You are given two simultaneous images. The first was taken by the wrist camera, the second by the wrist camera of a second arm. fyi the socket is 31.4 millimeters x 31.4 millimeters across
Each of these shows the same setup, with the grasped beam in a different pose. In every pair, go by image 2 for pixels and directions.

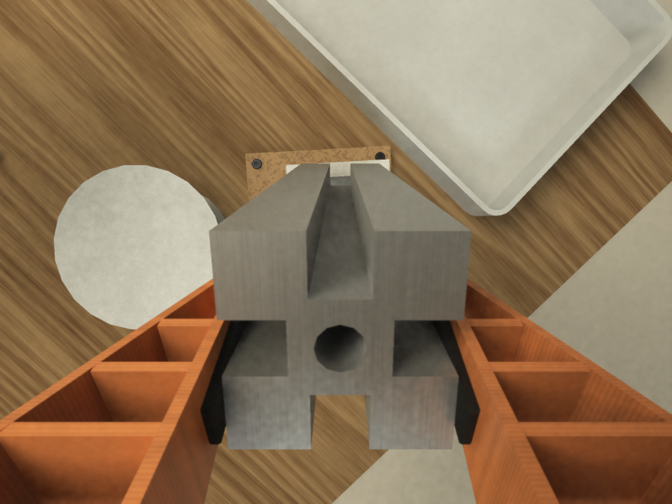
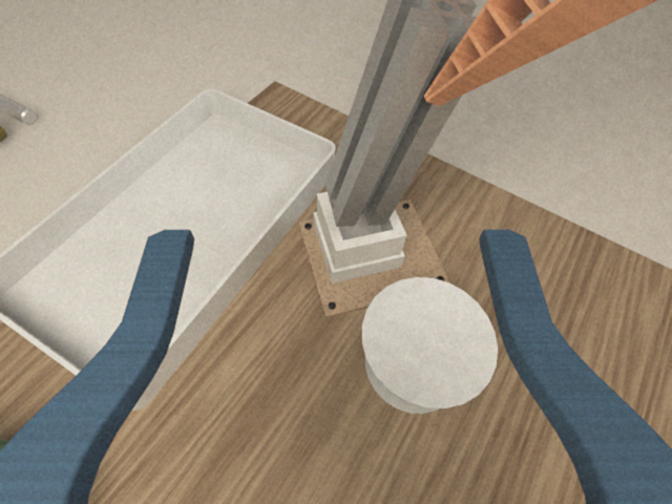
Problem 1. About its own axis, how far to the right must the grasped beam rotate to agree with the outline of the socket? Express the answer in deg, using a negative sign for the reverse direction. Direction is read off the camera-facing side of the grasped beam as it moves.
3.3
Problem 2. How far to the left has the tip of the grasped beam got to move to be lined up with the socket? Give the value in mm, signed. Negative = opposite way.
-3.9
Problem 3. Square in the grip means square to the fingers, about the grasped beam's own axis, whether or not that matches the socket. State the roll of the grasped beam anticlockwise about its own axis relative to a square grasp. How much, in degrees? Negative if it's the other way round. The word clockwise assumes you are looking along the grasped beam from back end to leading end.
0.0
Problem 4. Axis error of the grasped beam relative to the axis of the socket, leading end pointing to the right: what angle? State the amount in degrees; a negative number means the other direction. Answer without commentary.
-11.5
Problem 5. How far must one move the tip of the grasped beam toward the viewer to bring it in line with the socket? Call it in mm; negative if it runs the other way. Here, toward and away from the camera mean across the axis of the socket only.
-2.3
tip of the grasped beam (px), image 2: [355, 204]
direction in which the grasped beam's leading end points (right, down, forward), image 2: [-0.24, 0.53, 0.81]

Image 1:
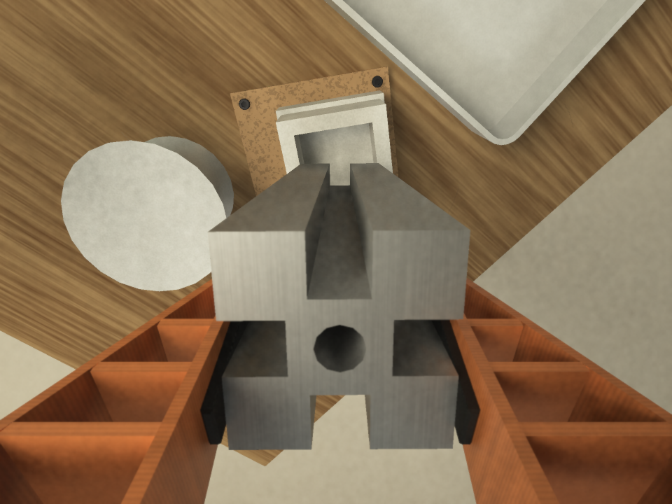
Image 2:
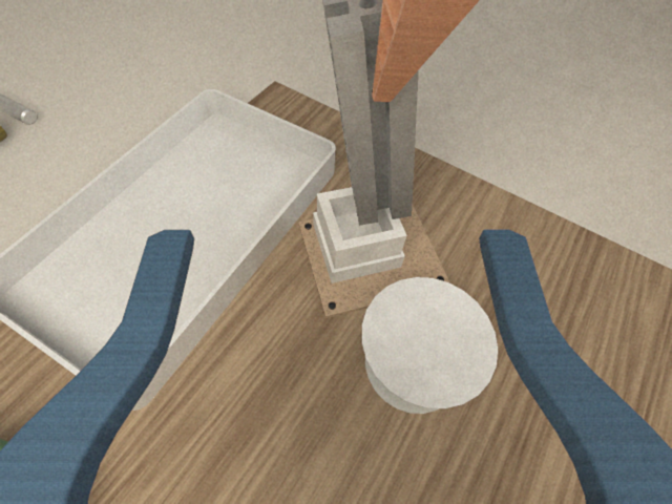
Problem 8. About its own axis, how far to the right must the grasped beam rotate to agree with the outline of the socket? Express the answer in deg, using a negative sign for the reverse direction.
8.6
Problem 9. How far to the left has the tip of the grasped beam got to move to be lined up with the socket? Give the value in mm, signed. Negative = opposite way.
10.1
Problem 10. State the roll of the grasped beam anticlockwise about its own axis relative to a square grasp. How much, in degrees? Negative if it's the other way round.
0.4
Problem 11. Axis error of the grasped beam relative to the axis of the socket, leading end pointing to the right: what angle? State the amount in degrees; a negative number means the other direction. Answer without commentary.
9.0
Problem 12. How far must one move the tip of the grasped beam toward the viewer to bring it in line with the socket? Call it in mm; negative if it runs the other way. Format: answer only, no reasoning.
3.2
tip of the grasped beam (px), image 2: [380, 199]
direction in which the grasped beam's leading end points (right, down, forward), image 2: [0.13, 0.50, 0.86]

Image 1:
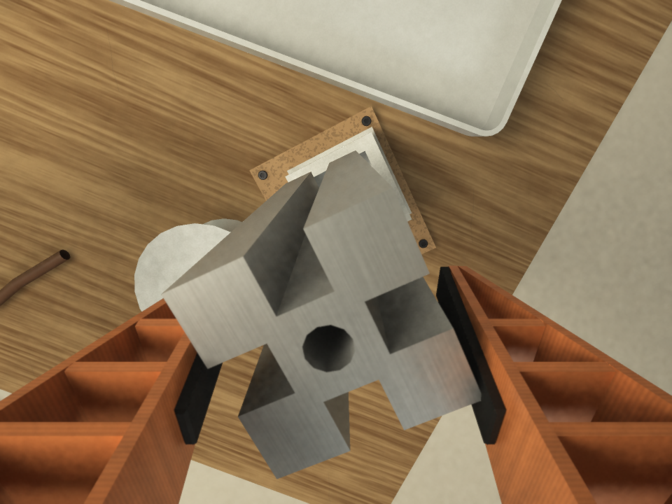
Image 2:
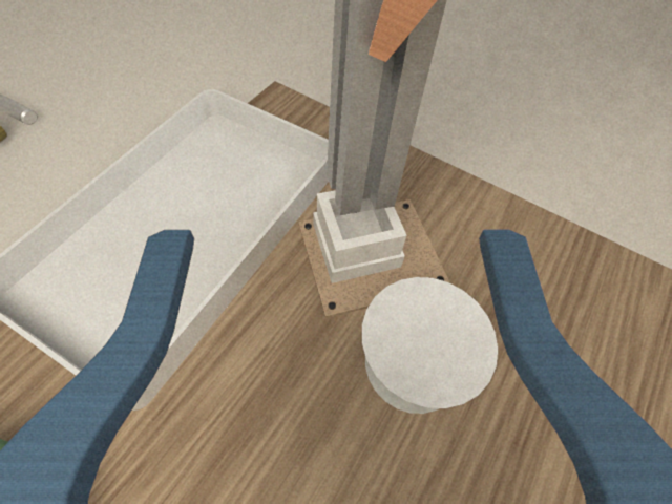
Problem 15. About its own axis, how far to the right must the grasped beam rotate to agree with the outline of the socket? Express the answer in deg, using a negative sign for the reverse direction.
1.7
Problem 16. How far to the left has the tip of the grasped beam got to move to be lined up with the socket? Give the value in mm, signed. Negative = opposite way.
-2.4
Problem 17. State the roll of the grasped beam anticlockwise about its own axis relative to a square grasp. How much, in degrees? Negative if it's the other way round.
24.9
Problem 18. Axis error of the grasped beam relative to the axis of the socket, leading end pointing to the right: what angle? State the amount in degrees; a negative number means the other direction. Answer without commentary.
-0.3
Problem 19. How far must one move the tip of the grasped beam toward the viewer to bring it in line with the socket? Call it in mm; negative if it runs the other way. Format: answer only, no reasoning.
-4.2
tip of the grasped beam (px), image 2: [359, 190]
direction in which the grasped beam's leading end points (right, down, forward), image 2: [-0.05, 0.58, 0.82]

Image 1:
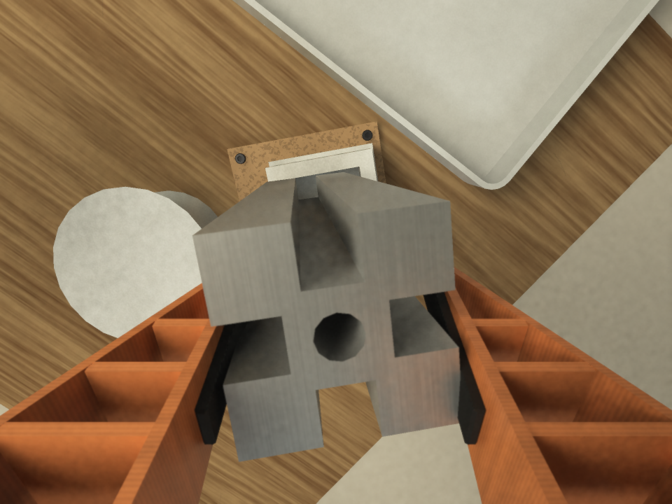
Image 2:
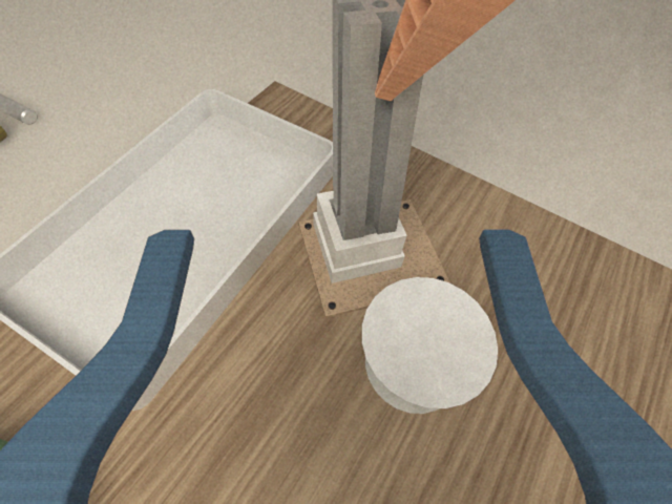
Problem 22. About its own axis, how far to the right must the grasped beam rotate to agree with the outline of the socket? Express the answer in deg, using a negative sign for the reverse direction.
3.3
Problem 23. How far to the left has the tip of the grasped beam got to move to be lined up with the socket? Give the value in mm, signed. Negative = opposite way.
2.1
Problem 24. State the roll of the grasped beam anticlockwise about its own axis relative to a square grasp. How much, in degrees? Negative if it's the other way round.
6.9
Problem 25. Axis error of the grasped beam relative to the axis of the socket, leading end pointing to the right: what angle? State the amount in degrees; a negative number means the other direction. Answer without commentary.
3.1
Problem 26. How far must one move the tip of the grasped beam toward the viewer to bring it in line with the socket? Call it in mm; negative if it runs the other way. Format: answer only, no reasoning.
-6.4
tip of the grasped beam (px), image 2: [363, 216]
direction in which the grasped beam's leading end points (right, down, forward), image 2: [0.00, 0.63, 0.78]
